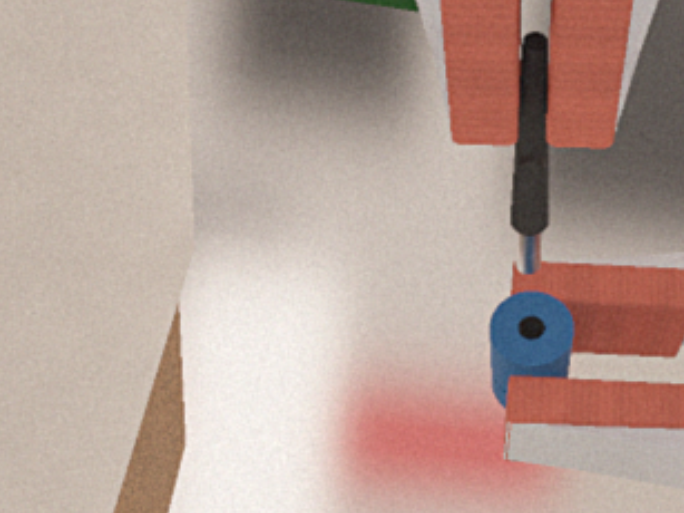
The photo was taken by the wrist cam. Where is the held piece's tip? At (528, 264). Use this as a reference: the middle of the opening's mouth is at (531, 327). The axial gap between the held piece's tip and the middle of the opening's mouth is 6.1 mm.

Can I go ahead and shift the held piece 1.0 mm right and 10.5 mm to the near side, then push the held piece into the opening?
Yes. It's already straight, so go ahead.
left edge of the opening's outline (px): (517, 327)
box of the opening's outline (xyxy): [517, 315, 545, 340]
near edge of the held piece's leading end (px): (528, 275)
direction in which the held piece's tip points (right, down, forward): [0.01, 0.40, 0.92]
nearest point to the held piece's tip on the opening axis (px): (532, 312)
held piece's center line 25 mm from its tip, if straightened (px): (530, 184)
